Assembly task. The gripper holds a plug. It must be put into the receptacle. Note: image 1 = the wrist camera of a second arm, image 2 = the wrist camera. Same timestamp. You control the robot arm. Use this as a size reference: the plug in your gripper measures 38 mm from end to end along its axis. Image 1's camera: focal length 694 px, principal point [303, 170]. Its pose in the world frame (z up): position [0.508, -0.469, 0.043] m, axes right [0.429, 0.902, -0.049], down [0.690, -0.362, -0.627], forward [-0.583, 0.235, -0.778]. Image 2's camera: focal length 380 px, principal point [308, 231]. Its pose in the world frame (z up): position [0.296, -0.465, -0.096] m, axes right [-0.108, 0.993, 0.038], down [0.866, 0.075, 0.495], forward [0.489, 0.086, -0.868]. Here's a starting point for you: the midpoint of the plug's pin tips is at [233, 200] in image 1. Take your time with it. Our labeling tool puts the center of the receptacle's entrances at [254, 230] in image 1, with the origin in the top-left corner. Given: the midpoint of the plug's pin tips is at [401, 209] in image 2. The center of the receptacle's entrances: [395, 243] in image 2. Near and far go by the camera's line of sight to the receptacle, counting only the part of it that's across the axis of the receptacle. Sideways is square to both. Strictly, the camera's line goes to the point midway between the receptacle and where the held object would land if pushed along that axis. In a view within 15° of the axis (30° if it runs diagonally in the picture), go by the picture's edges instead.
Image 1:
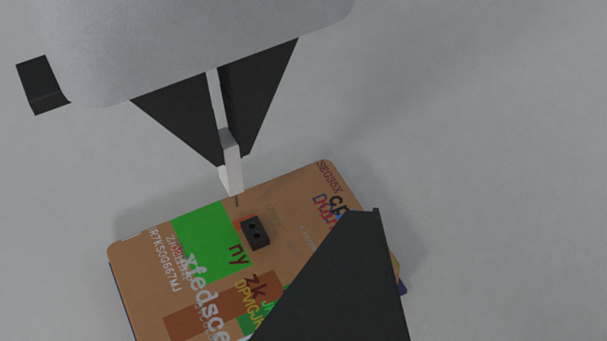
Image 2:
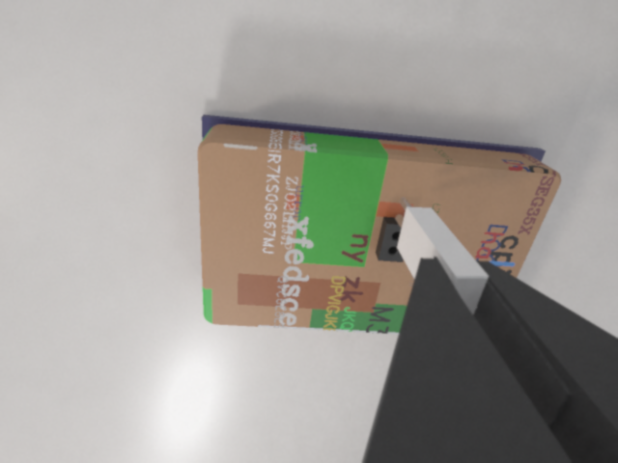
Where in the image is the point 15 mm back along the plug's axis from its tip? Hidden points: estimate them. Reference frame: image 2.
[420, 237]

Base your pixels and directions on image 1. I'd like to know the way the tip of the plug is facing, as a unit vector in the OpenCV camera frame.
[0.01, 0.65, 0.76]

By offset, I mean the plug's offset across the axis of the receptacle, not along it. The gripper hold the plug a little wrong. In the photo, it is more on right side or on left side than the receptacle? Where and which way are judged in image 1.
Left side

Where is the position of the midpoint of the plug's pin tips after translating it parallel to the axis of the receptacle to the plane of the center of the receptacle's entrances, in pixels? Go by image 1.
[235, 208]

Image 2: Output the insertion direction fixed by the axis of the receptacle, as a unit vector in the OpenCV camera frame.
[-0.04, -0.49, 0.87]

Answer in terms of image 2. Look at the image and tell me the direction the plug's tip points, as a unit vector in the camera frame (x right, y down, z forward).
[-0.09, -0.49, 0.87]

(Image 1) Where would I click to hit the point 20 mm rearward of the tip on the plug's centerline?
[229, 169]

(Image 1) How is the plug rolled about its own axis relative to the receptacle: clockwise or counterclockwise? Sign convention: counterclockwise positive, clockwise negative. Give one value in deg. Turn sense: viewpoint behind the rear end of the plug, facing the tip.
1

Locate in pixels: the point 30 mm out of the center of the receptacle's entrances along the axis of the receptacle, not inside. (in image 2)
[426, 312]

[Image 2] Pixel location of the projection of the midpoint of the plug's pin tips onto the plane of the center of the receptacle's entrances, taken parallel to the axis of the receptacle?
[396, 200]

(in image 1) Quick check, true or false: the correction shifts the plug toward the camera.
True

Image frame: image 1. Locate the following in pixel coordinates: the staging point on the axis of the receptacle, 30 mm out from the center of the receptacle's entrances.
[246, 185]

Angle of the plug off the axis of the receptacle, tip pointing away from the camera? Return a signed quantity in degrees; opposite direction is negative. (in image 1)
-1
